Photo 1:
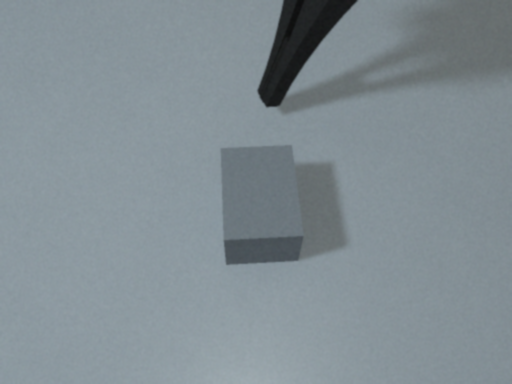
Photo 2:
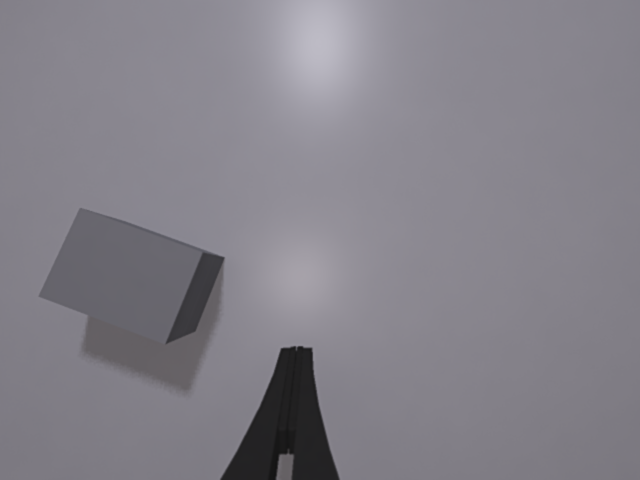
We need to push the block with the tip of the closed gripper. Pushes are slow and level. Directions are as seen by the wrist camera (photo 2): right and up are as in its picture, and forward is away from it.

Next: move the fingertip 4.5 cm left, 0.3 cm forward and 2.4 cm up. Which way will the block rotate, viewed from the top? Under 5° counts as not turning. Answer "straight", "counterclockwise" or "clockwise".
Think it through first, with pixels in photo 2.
The push goes from (297, 355) to (172, 287).
In photo 2, it goes mostly left.
The center of mass is at (142, 274). Projected to the push's height, it's at (147, 274).
The push's line passes through the center of mass.
Pushing left, through the center of mass, slides it with almost no turn.
Answer: straight
